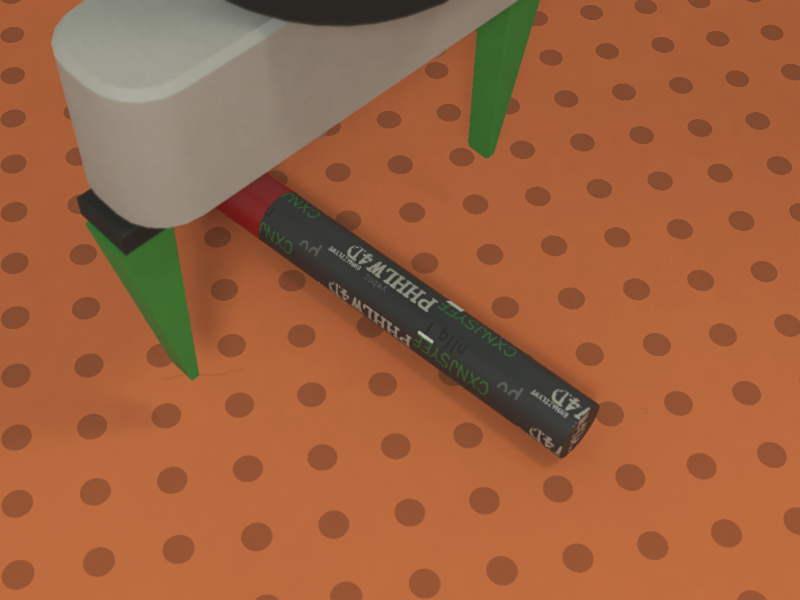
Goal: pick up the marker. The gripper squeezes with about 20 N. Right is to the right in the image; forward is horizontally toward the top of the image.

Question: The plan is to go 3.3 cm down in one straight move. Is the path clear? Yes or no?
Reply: No
